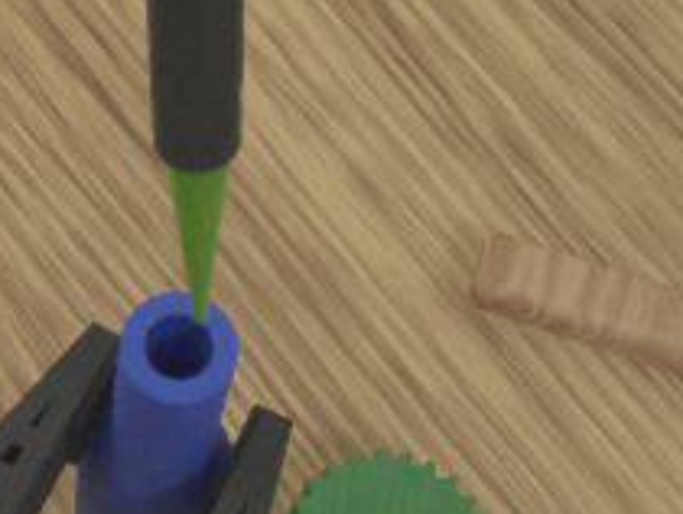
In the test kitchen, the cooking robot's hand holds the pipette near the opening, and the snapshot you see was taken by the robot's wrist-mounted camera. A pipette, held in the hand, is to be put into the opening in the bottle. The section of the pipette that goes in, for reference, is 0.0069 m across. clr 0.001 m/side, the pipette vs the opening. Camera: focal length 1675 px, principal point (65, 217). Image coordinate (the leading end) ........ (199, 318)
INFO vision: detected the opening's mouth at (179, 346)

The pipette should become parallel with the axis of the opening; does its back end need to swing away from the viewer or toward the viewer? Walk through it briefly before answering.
Leading end at (199, 318)
30 mm back along its center line: (197, 148)
If it were straight, that would be at (224, 203)
The difference has a component of 51.8 px away from the viewer
At about 9.28 px/mm, that's 51.8 / 9.28 = 5.6 mm
Its back end leans asin(5.6 / 30) = 11° that way, so its leading end points toward the viewer
So: Toward
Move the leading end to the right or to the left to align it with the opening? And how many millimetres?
1.7 mm left
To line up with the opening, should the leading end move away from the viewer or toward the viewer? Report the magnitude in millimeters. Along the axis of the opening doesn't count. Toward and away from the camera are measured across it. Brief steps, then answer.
Leading end at (199, 318), opening at (179, 346)
Gap along the axis ≈ 22.8 mm
Pushed straight in, it lands at (185, 386)
Its miss has a component of 37.2 px toward the viewer
Scale that way ≈ 7.56 px/mm
Offset = 37.2 / 7.56 = 4.9 mm
So: 4.9 mm away
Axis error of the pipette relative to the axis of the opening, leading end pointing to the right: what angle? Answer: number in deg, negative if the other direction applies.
7
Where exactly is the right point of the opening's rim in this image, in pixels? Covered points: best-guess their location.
(213, 353)
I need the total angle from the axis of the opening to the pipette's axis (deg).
13
